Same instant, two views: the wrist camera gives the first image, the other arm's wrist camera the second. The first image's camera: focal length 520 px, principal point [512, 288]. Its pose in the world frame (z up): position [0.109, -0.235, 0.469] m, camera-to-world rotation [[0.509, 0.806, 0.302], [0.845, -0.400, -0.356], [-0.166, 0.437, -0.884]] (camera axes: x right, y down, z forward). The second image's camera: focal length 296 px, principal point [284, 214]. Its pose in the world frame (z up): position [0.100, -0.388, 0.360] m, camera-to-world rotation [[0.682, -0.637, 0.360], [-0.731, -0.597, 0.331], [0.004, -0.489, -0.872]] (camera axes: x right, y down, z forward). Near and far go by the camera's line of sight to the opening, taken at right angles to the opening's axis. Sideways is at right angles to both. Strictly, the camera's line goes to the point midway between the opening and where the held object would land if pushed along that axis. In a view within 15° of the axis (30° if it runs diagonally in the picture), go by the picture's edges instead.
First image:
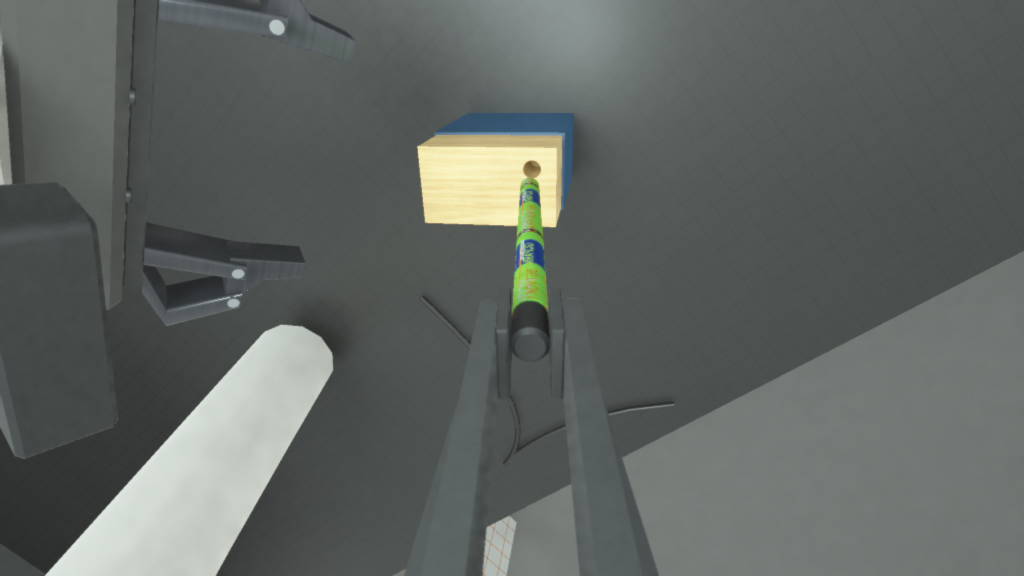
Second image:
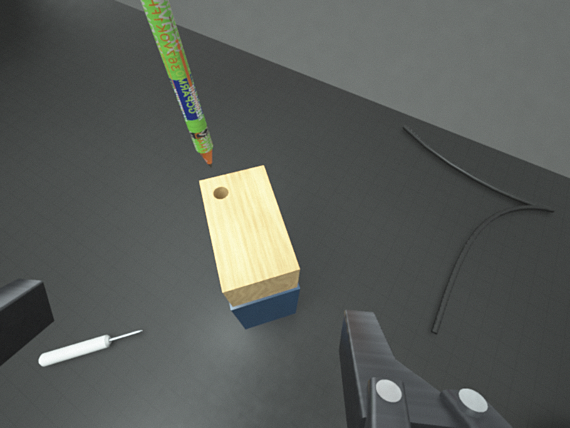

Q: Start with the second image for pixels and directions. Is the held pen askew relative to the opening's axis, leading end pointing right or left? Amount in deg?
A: 0°
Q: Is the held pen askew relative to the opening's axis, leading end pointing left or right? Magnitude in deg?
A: 0°
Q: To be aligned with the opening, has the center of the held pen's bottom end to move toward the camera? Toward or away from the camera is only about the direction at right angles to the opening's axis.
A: yes
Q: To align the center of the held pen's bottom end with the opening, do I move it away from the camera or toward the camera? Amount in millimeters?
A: 2 mm toward
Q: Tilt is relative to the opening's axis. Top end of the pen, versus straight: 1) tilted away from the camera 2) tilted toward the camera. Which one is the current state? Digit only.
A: 1
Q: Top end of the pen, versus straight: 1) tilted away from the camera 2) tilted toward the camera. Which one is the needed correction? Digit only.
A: 2
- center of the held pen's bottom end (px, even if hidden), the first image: [529, 179]
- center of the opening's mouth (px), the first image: [531, 169]
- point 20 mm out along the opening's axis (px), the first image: [526, 179]
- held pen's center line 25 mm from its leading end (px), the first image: [529, 194]
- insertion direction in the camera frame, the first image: [0.17, -0.44, 0.88]
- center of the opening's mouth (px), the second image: [220, 192]
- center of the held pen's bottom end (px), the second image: [211, 167]
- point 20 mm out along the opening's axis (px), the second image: [213, 171]
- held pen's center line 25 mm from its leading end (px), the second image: [197, 128]
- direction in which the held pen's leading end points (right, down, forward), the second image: [0.05, 0.60, 0.80]
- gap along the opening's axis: 22 mm
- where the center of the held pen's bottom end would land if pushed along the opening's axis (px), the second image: [219, 190]
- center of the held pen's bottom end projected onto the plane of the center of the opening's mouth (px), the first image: [535, 168]
